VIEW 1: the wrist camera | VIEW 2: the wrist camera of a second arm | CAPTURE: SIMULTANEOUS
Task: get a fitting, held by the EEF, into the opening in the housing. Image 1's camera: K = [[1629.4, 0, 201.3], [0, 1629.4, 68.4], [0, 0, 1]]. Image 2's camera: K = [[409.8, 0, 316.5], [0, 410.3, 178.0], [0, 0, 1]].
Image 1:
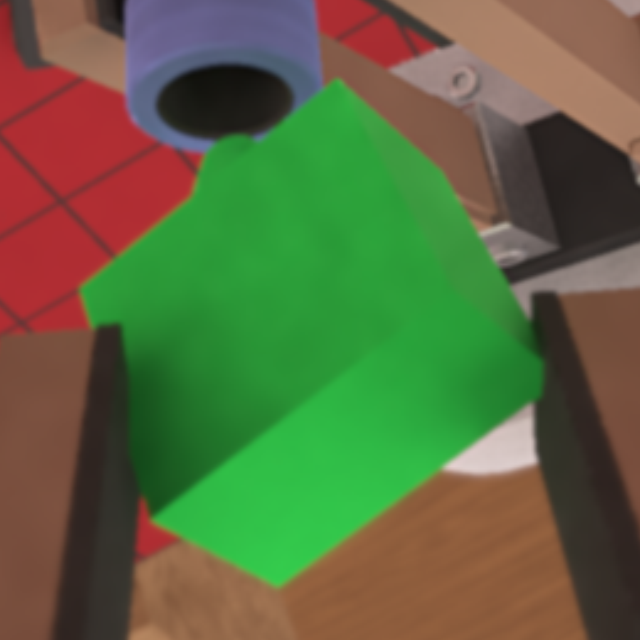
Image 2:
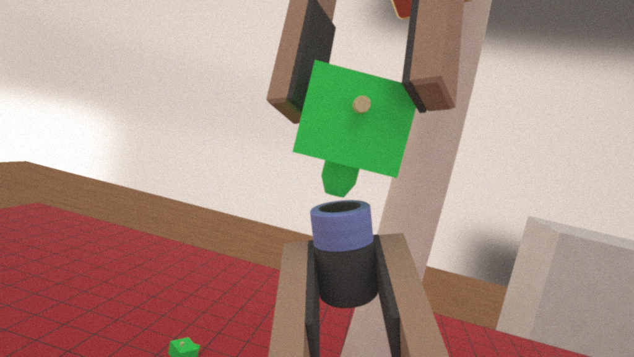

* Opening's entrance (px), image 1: [225, 103]
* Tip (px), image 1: [232, 159]
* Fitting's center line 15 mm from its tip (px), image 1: [292, 295]
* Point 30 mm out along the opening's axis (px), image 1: [244, 473]
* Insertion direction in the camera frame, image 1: [-0.04, -0.82, 0.58]
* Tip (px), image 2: [334, 194]
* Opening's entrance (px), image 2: [339, 206]
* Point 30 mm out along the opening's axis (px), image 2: [327, 86]
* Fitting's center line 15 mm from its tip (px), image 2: [349, 135]
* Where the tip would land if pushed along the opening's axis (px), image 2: [336, 209]
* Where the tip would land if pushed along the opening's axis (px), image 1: [229, 119]
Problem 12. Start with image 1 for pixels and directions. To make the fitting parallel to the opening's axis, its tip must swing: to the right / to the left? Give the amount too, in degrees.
Right, 14 deg
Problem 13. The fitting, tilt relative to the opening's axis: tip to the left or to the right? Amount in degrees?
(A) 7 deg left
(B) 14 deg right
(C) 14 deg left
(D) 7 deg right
C
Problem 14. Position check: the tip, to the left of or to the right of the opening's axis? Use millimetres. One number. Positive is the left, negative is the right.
-0.3
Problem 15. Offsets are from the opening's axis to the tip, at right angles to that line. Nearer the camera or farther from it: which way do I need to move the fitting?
Nearer the camera.
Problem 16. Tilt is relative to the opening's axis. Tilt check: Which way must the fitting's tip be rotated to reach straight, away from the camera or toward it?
The tip must be rotated 15° toward the camera.
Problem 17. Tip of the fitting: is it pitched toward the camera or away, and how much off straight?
Away, 15°
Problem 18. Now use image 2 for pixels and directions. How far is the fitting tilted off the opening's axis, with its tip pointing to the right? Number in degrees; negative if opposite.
-20
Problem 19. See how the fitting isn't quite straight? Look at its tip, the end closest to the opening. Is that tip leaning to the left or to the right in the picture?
Left
